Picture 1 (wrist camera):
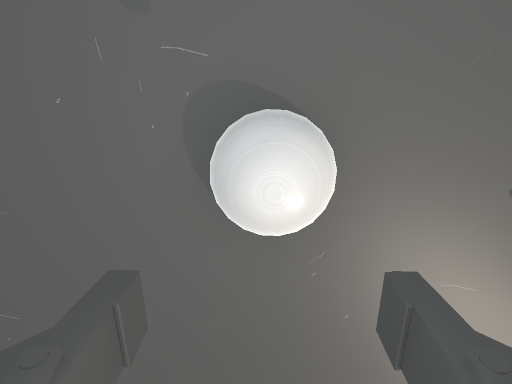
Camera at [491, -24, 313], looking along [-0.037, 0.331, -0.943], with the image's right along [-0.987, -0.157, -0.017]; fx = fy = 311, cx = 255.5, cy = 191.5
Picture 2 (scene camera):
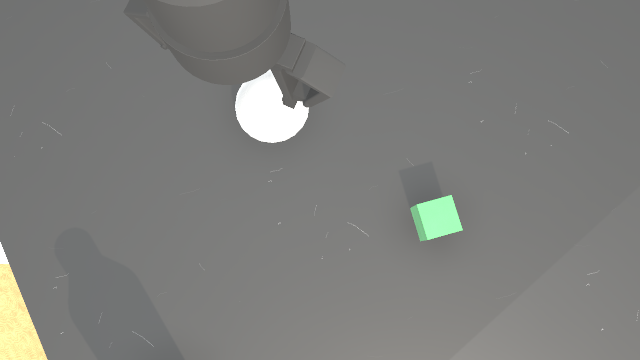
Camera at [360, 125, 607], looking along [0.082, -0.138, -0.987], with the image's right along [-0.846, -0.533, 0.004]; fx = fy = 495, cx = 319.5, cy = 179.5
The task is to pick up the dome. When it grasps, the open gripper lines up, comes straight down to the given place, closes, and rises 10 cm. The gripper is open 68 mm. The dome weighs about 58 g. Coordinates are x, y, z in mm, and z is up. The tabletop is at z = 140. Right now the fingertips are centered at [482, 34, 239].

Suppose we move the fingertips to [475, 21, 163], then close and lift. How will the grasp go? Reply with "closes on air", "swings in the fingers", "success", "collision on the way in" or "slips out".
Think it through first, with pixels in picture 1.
Open fingertips: [211, 182] and [346, 182]
Their height above the table: 23 mm
Way in: clear.
The fingers overlap it by 13 mm from their tips.
They meet a corner or a slope.
That's too steep for friction to hold.
Answer: slips out
